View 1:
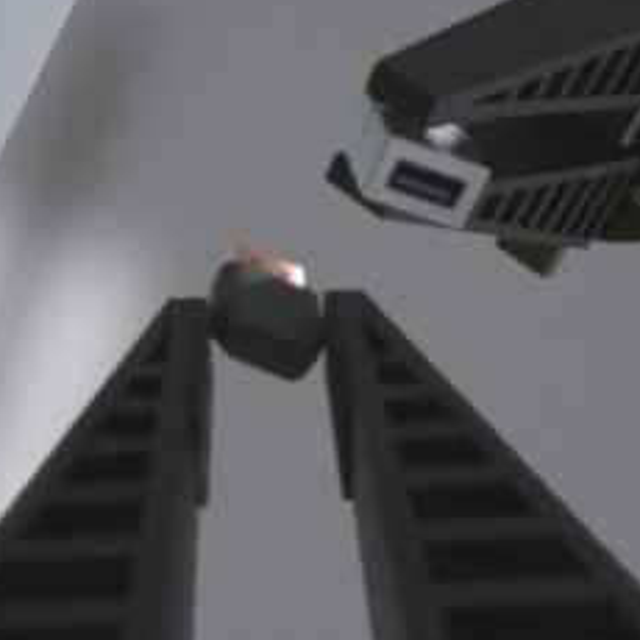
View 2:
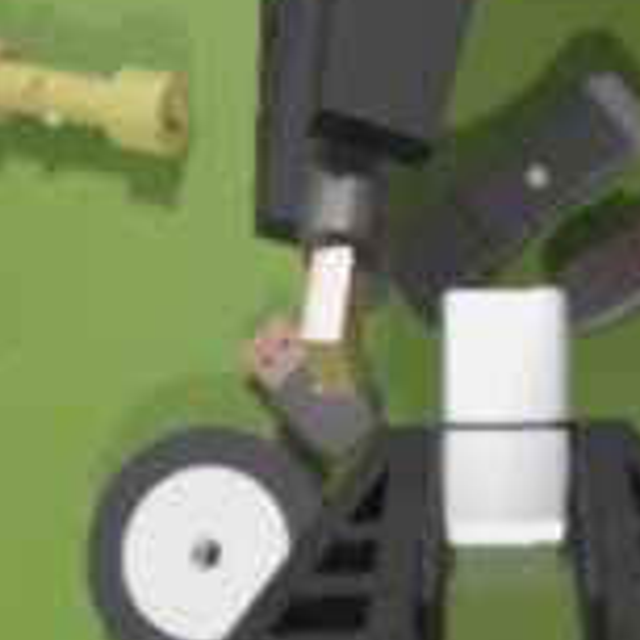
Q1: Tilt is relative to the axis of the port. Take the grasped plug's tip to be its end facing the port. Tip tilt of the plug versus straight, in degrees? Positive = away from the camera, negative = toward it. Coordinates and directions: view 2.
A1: -6°
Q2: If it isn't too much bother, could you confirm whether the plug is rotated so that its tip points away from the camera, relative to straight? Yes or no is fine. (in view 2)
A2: No
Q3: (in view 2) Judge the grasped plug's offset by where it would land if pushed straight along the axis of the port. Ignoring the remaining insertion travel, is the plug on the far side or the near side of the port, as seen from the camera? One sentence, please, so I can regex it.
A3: It is on the far side.
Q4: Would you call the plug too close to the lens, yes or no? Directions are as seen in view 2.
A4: No
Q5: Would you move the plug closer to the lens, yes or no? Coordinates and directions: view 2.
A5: Yes
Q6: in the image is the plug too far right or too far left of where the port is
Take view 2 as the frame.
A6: too far left
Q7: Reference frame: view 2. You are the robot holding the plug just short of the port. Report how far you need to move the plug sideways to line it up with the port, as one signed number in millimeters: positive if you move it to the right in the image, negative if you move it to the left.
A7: +18 mm
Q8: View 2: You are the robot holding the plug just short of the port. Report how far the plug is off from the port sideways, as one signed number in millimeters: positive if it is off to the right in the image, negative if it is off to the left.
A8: -18 mm
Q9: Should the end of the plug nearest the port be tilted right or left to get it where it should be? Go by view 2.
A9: right
